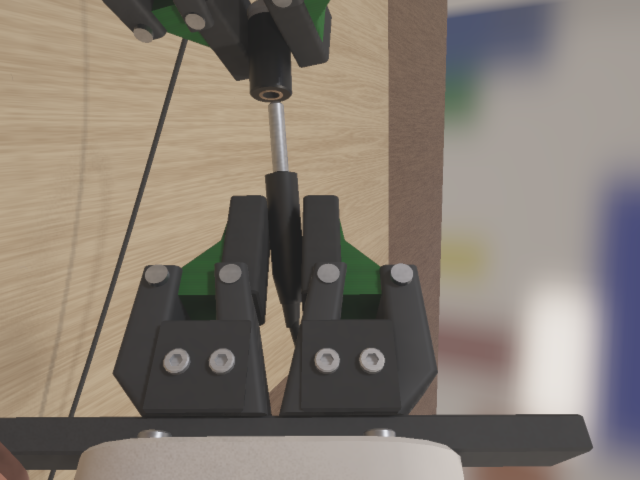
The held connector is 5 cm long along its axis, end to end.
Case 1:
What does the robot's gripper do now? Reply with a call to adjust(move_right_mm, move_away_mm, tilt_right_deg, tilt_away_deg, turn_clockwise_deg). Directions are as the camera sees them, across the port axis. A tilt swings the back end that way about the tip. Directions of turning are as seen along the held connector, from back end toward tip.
adjust(-1.1, 2.2, -3, -4, 0)
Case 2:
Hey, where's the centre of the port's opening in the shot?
(271, 95)
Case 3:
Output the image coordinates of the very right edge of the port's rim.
(279, 95)
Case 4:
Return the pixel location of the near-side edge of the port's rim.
(270, 91)
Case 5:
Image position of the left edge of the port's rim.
(262, 95)
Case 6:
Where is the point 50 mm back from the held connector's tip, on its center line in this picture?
(290, 302)
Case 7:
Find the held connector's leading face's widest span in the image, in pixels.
11 px
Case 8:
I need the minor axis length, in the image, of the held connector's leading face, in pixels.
4 px
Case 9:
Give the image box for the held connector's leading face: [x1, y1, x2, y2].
[270, 101, 281, 105]
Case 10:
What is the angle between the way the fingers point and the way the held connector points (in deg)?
35°
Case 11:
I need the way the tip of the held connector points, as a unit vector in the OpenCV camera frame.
[-0.08, -1.00, 0.02]
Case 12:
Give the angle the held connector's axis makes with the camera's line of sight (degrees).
72°
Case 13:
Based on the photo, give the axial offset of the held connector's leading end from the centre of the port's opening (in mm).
3 mm
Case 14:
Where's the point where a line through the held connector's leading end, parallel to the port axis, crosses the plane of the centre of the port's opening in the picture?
(275, 91)
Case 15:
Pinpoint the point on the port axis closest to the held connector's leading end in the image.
(271, 106)
